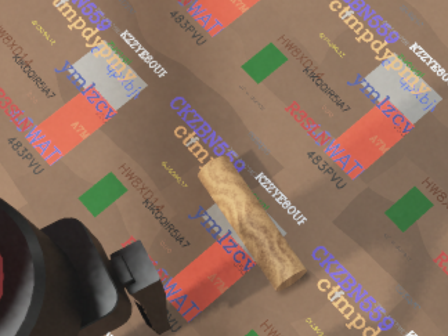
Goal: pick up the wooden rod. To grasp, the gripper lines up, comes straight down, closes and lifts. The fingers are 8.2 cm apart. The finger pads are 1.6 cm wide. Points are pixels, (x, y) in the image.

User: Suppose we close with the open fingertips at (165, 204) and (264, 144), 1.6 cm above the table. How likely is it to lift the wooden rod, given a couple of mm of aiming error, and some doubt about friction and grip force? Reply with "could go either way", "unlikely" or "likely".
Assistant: could go either way
